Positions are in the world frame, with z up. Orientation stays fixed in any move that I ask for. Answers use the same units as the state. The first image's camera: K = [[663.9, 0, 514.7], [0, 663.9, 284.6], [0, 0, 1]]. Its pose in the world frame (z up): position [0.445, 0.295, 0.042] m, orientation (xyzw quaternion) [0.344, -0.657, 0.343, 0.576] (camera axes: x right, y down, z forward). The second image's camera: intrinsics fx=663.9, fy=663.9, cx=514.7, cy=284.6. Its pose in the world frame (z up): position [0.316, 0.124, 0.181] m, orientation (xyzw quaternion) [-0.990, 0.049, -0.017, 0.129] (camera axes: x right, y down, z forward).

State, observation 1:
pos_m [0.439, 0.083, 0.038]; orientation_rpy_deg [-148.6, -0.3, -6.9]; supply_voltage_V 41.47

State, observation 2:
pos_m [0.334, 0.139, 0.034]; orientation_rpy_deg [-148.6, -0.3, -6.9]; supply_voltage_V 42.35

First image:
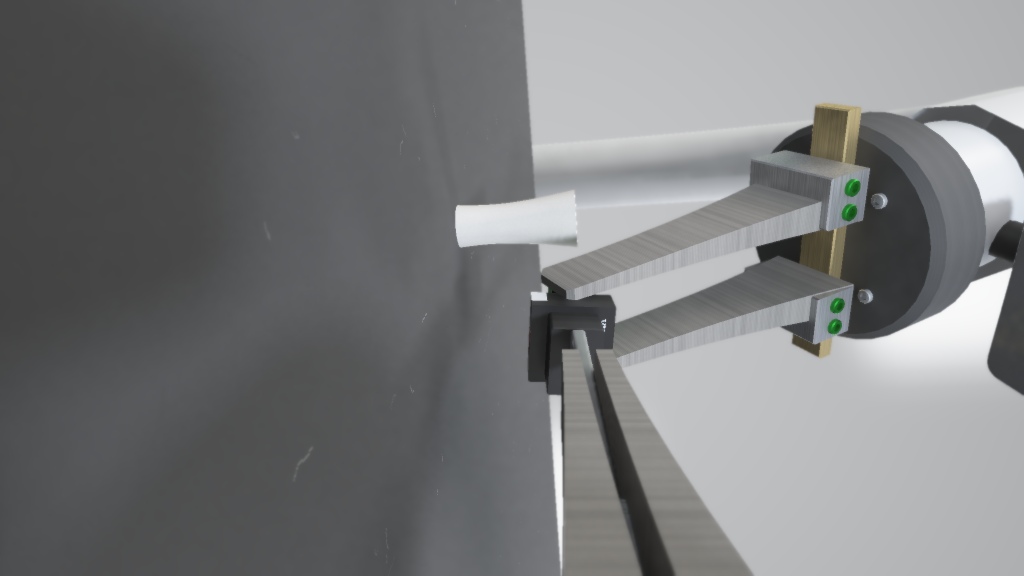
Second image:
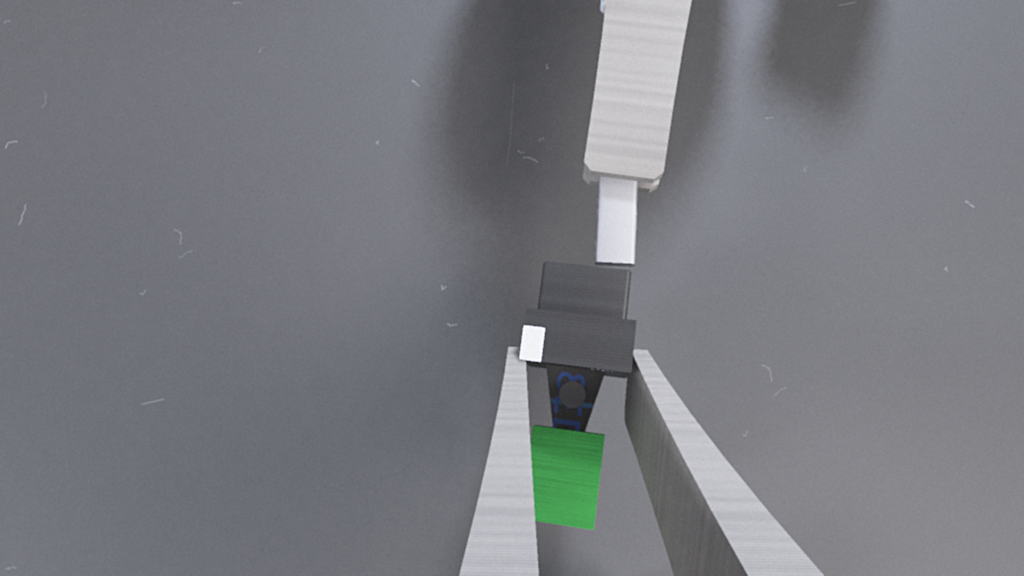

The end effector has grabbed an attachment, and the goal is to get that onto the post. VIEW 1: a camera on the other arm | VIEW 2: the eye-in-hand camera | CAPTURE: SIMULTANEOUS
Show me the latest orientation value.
[-148.6, -0.3, -6.9]
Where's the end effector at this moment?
[0.334, 0.139, 0.034]
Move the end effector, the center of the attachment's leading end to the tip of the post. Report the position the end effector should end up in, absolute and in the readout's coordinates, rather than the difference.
[0.340, 0.140, 0.035]
